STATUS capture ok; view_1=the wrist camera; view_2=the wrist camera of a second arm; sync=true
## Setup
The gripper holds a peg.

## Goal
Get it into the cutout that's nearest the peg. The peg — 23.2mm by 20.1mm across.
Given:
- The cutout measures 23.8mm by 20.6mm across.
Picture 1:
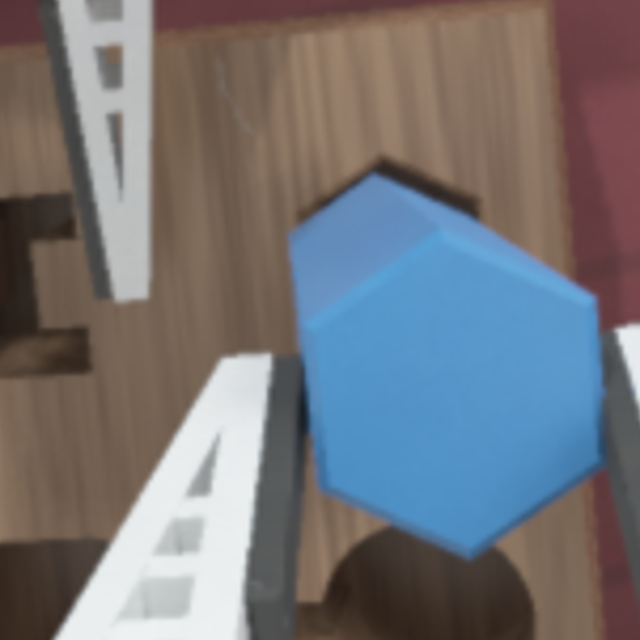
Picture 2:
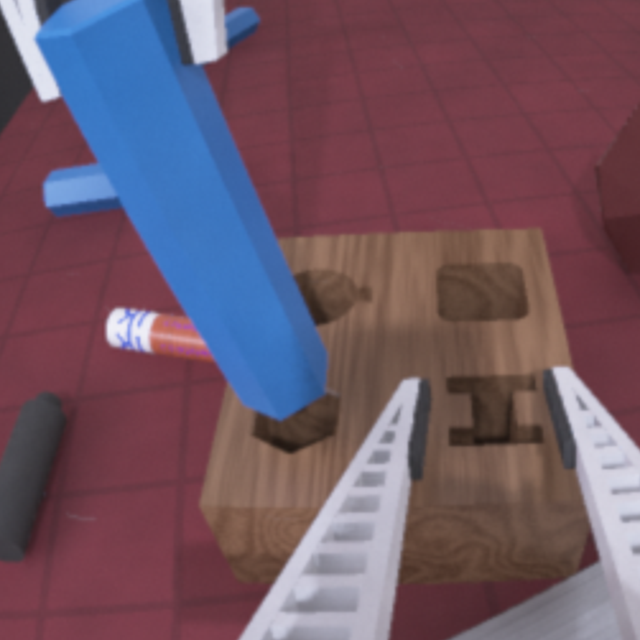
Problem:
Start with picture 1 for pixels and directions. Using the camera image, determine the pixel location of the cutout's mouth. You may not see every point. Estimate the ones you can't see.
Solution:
[393, 260]

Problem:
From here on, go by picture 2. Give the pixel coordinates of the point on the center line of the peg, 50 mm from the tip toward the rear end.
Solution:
[201, 219]

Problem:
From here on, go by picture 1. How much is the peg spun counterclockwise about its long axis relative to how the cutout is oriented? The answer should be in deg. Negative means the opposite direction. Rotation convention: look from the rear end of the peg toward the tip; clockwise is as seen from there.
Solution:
0.0

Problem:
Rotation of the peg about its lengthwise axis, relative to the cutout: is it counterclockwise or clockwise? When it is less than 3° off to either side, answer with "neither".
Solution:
neither

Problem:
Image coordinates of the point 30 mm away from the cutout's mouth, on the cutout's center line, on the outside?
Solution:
[365, 308]

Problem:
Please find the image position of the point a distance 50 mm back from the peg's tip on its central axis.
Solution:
[412, 323]

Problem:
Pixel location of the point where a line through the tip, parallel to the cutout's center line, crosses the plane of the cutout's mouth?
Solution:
[393, 258]

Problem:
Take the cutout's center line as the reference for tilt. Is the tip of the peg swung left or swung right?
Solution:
It's swung left.

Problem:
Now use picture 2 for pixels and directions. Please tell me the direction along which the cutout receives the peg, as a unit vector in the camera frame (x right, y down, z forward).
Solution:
[0.05, 0.72, 0.69]

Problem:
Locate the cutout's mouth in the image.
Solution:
[295, 414]

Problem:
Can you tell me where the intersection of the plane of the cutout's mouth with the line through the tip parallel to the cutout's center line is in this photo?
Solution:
[295, 414]

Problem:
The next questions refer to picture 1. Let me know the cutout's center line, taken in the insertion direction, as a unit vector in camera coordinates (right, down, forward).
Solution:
[0.17, -0.16, 0.97]

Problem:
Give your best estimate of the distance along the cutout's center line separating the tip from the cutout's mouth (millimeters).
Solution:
12 mm

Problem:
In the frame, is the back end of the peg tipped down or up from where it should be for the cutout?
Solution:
up

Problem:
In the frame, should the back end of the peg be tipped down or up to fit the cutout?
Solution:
down

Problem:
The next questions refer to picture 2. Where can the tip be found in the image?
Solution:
[287, 382]

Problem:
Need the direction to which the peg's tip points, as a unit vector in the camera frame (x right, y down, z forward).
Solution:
[0.20, 0.65, 0.73]

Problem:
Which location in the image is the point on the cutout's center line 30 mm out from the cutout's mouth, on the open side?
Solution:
[273, 324]

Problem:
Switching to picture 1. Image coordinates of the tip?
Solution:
[383, 276]
